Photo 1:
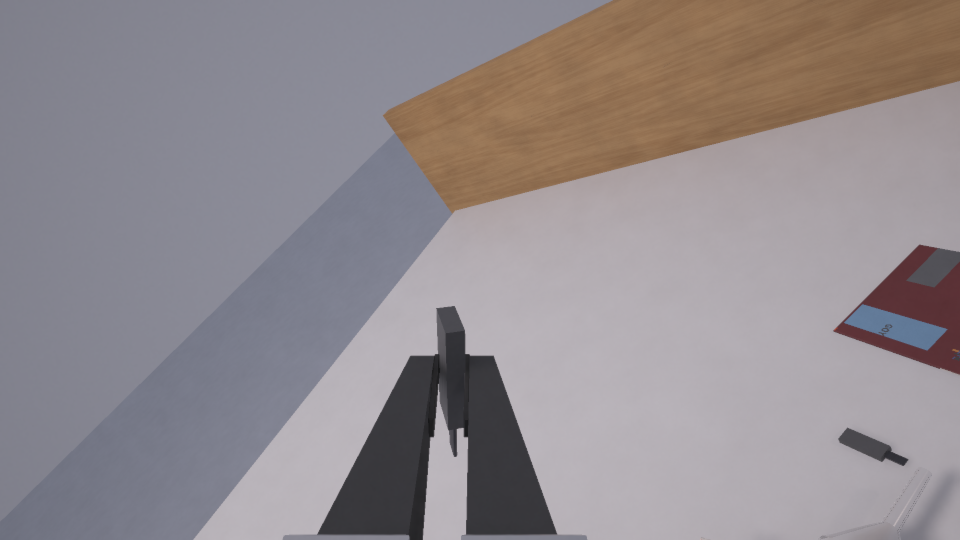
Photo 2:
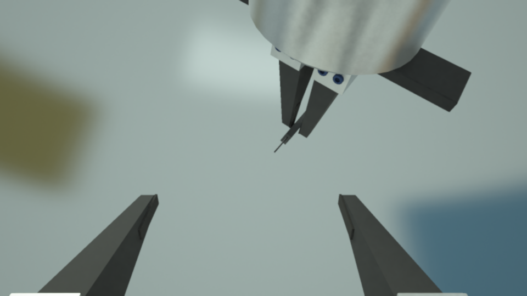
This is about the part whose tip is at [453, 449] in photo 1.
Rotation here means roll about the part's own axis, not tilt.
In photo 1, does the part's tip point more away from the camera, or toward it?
Away
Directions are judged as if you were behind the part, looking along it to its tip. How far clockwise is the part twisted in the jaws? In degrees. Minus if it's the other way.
-14
